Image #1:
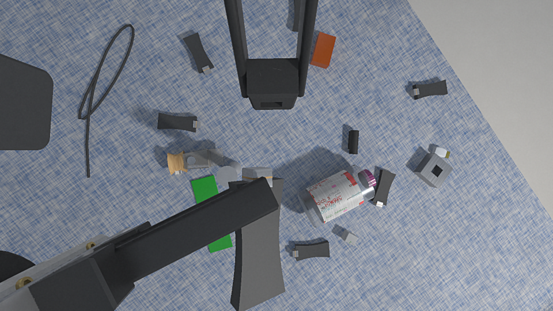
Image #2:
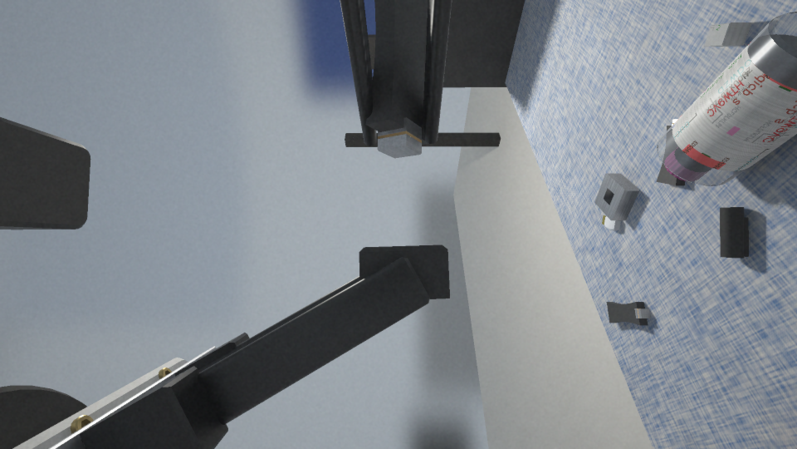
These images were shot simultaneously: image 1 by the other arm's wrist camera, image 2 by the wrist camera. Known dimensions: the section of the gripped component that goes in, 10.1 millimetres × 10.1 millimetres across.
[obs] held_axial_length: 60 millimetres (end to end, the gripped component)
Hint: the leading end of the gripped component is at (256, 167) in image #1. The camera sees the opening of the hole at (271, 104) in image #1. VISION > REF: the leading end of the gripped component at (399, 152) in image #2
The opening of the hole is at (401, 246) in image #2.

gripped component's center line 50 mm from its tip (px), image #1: (258, 274)
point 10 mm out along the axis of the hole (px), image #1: (271, 126)
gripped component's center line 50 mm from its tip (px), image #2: (401, 2)
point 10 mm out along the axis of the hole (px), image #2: (400, 215)
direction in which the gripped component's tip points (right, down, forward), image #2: [-0.01, 1.00, -0.08]
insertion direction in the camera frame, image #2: [0.03, 1.00, -0.09]
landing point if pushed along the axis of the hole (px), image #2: (402, 246)
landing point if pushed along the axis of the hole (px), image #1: (255, 104)
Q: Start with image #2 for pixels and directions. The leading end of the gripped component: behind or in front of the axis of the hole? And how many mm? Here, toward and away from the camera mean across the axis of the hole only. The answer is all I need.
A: in front, 7.1 mm
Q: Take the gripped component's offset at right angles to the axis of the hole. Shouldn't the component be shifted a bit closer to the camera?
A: No
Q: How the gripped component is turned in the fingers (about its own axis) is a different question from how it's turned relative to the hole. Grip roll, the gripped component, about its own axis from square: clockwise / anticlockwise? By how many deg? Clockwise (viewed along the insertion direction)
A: clockwise, 29°
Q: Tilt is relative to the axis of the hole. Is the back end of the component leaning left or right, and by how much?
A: Right, 3°
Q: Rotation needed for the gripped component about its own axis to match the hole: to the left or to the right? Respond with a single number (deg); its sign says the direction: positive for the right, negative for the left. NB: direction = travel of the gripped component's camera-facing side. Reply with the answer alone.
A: 35
